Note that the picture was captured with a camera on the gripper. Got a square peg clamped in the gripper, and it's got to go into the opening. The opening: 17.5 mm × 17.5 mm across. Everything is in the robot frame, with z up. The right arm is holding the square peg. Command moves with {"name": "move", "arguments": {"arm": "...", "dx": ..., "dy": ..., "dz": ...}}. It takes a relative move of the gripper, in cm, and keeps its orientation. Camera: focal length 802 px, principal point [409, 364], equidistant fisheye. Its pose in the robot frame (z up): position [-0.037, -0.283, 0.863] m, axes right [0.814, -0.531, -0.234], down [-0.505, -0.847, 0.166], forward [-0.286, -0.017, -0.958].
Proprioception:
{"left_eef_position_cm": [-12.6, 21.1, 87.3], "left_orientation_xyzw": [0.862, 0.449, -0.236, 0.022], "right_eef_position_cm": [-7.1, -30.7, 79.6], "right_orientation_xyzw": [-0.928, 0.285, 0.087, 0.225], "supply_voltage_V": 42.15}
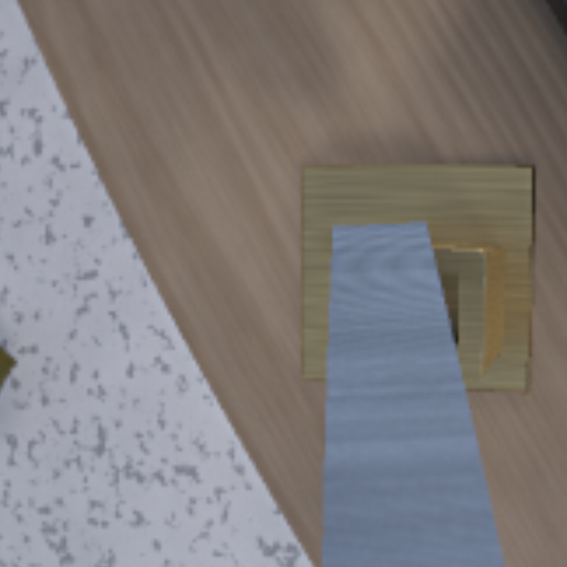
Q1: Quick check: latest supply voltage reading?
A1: 42.15 V
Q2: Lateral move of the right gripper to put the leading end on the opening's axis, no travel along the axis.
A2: {"name": "move", "arguments": {"arm": "right", "dx": -0.6, "dy": -1.1, "dz": 0.0}}
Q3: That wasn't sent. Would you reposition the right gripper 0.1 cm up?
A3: {"name": "move", "arguments": {"arm": "right", "dx": 0.0, "dy": 0.0, "dz": 0.1}}
